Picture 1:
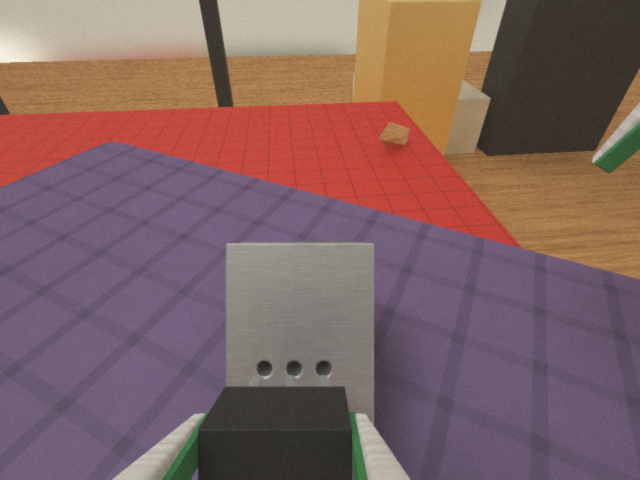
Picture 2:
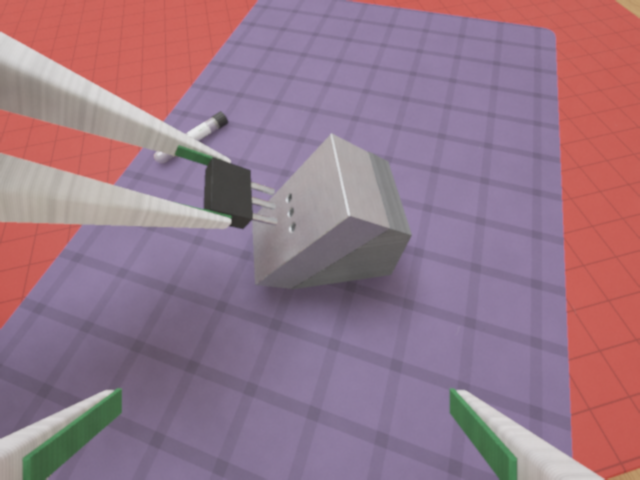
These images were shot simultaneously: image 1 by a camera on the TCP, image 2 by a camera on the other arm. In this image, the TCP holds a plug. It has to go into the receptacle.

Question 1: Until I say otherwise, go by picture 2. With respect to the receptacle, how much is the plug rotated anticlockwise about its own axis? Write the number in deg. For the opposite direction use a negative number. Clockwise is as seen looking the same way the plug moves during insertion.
0
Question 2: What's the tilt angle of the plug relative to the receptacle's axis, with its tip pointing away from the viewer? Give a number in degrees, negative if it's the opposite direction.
0
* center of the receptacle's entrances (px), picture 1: [293, 369]
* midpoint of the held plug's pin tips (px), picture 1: [290, 381]
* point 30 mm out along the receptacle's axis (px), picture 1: [286, 404]
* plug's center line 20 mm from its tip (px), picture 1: [284, 408]
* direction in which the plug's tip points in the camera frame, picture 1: [0.00, 0.00, 1.00]
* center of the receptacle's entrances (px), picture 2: [290, 212]
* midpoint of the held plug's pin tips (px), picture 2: [274, 206]
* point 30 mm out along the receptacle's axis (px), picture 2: [250, 200]
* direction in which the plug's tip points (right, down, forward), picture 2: [0.78, 0.18, 0.59]
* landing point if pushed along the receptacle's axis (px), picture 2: [291, 211]
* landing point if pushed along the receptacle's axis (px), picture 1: [293, 367]
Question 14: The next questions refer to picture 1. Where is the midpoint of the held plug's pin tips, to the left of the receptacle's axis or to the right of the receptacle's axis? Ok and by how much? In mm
0 mm
